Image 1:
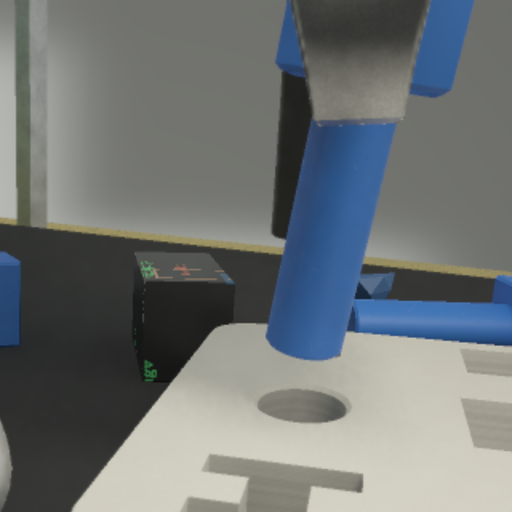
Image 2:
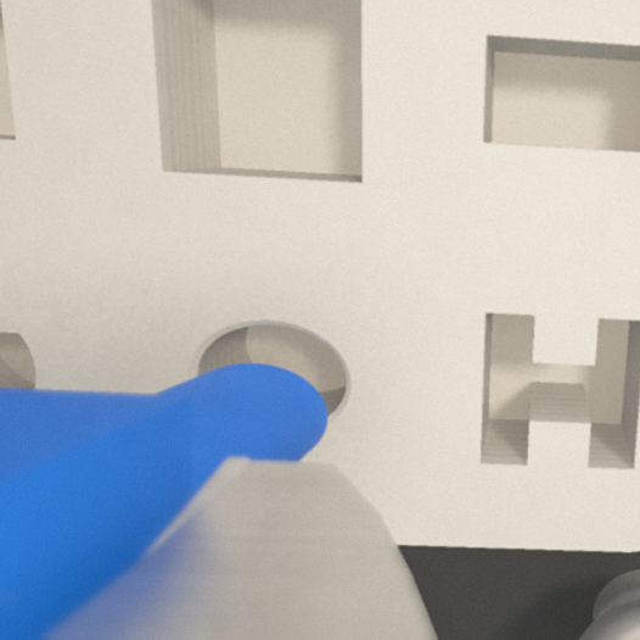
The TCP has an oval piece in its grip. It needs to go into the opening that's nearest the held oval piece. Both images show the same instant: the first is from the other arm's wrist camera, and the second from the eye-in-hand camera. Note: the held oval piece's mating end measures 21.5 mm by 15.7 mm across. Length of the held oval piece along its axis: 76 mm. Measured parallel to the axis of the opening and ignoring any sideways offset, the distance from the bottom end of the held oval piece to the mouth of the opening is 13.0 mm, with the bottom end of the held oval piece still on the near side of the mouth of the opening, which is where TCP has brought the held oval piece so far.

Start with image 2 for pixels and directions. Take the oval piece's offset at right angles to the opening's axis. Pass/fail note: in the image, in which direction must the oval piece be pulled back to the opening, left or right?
Left

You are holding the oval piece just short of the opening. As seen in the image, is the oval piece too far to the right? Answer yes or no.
Yes

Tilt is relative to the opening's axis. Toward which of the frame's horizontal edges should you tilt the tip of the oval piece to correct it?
Toward the top edge

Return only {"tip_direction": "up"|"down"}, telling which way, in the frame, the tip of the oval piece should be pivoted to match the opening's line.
{"tip_direction": "up"}

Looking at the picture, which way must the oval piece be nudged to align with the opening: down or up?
Up

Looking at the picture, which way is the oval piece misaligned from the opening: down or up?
Down
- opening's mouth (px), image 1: (302, 402)
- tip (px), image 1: (302, 346)
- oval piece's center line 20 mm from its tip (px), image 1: (324, 251)
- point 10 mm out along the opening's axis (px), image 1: (305, 357)
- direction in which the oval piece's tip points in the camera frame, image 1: [-0.15, 0.94, 0.31]
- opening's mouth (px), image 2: (270, 380)
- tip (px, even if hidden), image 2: (256, 414)
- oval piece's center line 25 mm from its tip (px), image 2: (172, 466)
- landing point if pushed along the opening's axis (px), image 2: (286, 385)
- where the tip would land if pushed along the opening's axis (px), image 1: (297, 405)

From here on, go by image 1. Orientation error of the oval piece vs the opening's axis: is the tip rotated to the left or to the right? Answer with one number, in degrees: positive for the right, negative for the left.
-7

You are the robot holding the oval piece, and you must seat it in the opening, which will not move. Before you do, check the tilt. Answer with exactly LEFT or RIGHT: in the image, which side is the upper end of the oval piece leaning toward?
RIGHT
